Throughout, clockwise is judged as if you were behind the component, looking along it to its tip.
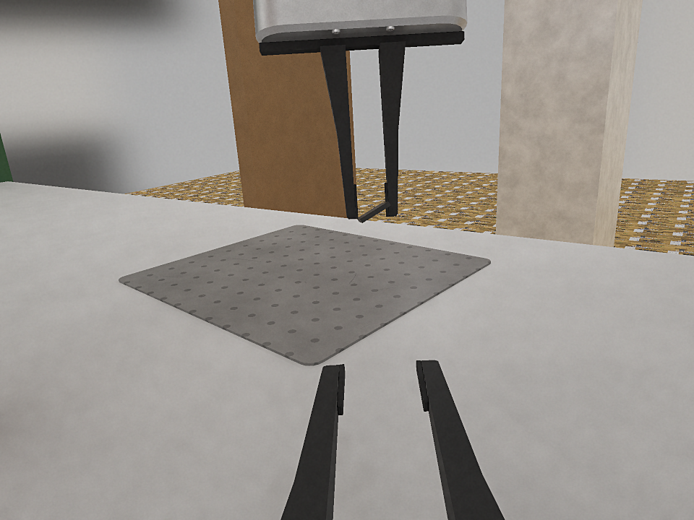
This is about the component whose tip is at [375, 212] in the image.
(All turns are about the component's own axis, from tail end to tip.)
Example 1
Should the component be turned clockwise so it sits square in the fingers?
no
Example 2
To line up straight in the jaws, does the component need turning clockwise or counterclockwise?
counterclockwise
